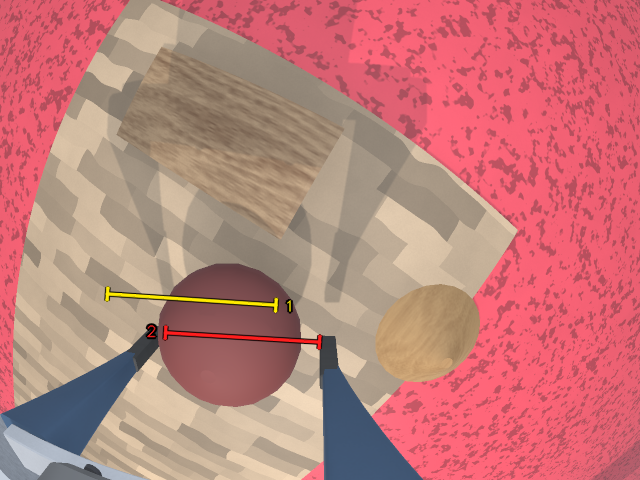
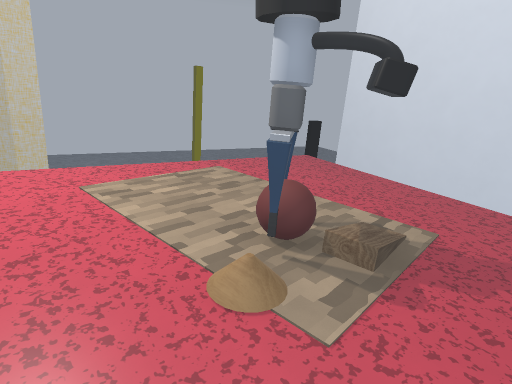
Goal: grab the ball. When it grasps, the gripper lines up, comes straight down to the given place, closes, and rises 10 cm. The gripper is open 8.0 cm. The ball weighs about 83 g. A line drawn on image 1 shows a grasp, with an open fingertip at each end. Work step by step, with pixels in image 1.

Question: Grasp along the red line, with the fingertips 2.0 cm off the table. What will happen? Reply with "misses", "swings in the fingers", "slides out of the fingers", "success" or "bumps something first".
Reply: Open fingertips: [165, 332] and [319, 342]
Way in: clear.
The fingers overlap it by 4.4 cm from their tips.
Width at the pads: 6.2 cm
Once gripped, the pads press on it about 20° from head-on.
Weight: about 83 g
Center of mass: [229, 334], 0.9 cm horizontally from the middle of where it's gripped
The pads can hold that.
Answer: success
